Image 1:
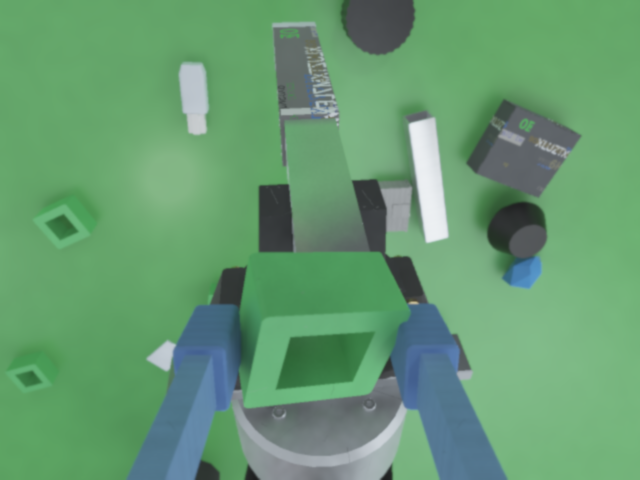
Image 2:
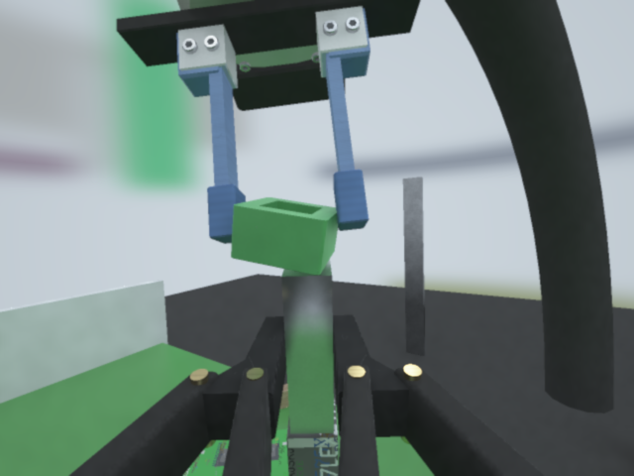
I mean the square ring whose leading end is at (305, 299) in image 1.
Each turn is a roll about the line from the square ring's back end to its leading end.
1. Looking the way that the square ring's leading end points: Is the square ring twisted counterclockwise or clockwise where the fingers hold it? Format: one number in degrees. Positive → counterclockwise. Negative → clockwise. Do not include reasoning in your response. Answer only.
-13

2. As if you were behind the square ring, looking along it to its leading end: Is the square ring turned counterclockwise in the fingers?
No

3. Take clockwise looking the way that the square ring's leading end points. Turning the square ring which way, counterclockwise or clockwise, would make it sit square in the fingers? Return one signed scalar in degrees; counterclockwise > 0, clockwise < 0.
13

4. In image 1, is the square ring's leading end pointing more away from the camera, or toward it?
Away

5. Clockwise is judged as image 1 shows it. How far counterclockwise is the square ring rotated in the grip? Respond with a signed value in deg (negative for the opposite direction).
-13
